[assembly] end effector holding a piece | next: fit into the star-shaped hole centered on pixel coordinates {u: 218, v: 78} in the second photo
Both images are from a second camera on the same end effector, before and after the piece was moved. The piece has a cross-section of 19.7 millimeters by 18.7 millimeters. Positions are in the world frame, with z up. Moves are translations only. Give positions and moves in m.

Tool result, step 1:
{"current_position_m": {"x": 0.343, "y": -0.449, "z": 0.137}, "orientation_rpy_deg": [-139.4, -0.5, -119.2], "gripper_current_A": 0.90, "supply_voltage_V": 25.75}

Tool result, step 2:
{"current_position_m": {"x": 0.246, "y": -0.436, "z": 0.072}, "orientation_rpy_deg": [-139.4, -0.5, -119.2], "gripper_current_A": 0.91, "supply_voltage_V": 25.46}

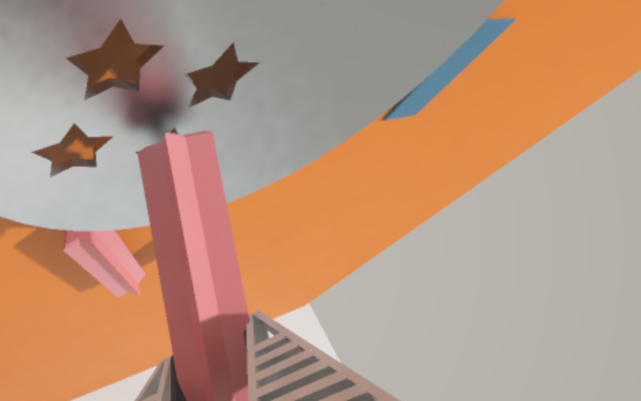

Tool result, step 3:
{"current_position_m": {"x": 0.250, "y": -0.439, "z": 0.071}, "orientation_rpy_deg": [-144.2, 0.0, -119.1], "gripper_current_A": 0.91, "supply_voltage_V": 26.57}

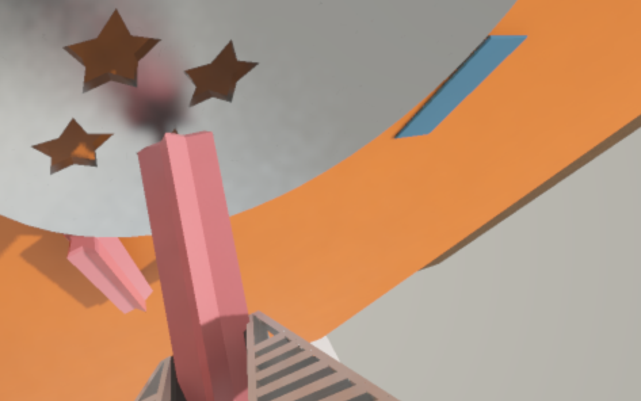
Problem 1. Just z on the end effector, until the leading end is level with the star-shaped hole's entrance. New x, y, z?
{"x": 0.250, "y": -0.439, "z": 0.067}
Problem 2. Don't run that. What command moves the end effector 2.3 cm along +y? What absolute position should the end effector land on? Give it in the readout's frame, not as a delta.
{"x": 0.250, "y": -0.416, "z": 0.071}
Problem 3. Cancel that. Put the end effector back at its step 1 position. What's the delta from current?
{"x": 0.093, "y": -0.010, "z": 0.066}
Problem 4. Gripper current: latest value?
0.91 A
